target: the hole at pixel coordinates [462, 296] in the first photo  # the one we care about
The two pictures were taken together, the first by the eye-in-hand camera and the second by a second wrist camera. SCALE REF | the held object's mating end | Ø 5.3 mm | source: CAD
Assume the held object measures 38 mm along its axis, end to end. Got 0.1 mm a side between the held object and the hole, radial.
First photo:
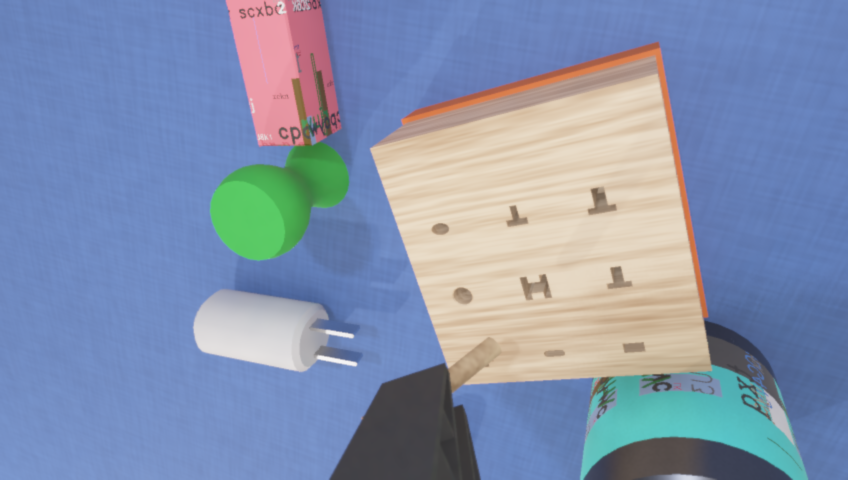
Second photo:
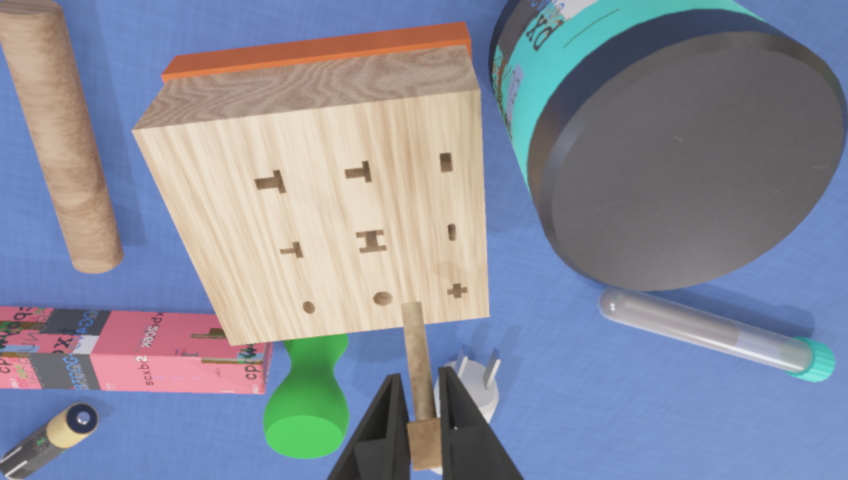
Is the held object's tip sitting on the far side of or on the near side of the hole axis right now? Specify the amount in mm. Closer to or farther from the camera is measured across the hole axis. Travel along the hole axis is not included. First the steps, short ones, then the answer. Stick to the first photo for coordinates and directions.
The first photo: tip at (493, 345), hole at (462, 296)
The second photo: tip at (411, 304), hole at (382, 299)
Let g be the gap along the axis, d the offset away from the first photo's camera, and s the offset to the right in the first photo
s ≈ 12.8 mm
In the first photo it looks 7.3 mm out along the axis: 0.57 g + 0.82 d - 0.06 s = 7.3
In the second photo it looks 7.0 mm across the axis (right is positive): 0.88 d + 0.48 s = 7.0
Solving: g = 12.8 mm, d = 1.0 mm
Final answer: 1.0 mm to the far side
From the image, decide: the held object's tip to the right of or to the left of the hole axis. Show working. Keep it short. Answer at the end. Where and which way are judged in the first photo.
Tip at (493, 345), hole at (462, 296)
Gap along the axis ≈ 12.8 mm
Pushed straight in, it lands at (504, 319)
Its miss has a component of 47.0 px right
Scale that way ≈ 3.65 px/mm
Offset = 47.0 / 3.65 = 12.9 mm
Final answer: right
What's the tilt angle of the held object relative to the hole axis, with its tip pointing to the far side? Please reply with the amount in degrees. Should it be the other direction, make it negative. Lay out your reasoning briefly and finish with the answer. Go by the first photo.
If it were straight, the held object would be seen about 38° from end-on
It's seen about 62° from end-on
Its back end leans 62 - 38 = 24° to the far side, so its tip points to the near side
Final answer: -24
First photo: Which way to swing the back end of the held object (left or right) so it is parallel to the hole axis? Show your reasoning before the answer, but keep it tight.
Tip at (493, 345)
10 mm back along its center line: (466, 368)
If it were straight, that would be at (484, 369)
The difference has a component of 17.2 px left
At about 4.15 px/mm, that's 17.2 / 4.15 = 4.1 mm
Its back end leans asin(4.1 / 10) = 24° that way, so its tip points right
Final answer: right
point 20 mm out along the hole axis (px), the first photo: (441, 337)
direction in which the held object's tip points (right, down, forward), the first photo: [0.75, -0.46, 0.48]
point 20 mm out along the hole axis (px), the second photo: (383, 355)
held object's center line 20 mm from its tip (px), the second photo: (421, 385)
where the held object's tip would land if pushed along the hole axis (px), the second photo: (409, 270)
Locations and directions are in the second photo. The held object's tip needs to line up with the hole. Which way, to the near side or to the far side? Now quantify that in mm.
10.6 mm to the far side
